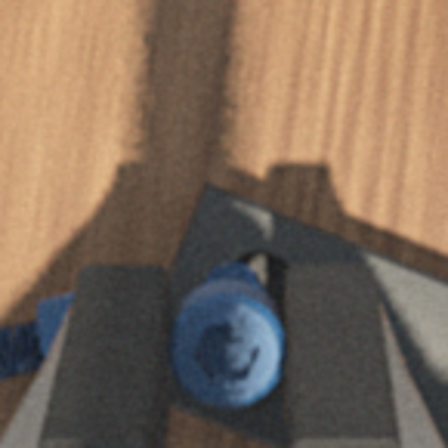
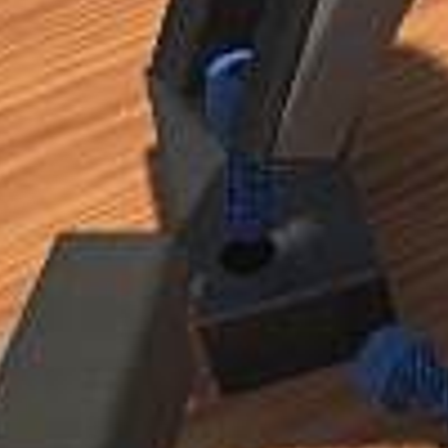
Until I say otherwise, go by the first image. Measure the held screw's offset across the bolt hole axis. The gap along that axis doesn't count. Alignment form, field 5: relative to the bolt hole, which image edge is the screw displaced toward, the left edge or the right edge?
Left edge
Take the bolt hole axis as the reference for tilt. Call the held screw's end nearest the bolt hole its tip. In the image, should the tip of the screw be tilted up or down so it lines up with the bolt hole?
down
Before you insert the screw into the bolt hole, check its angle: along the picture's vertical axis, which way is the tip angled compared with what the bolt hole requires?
Up
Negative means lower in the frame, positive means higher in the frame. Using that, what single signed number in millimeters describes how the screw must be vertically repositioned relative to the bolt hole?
+1 mm
